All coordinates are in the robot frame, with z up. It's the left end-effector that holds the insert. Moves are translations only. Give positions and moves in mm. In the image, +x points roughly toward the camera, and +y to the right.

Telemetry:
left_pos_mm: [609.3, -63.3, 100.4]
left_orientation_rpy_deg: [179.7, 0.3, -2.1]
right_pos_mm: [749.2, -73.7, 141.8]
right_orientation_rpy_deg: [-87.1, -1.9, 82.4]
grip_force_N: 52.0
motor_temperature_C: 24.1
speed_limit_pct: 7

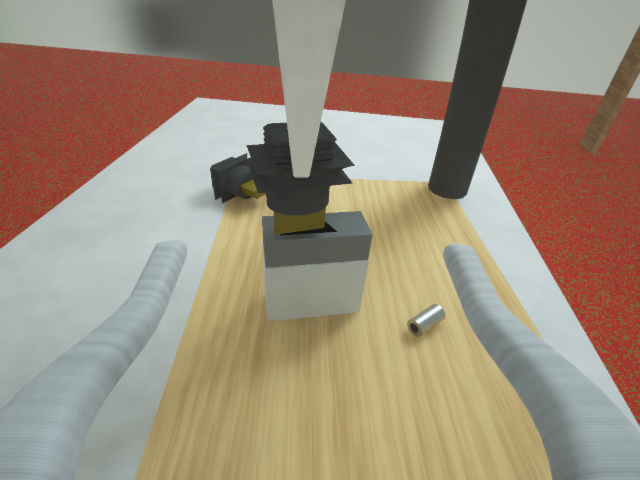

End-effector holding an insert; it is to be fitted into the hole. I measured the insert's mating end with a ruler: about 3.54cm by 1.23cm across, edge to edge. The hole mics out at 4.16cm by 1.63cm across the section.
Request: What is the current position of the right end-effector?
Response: [749.2, -73.7, 141.8]
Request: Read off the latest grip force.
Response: 52.0 N
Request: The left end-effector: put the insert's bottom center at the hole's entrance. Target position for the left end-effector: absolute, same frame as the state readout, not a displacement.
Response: [604.2, -55.8, 96.0]
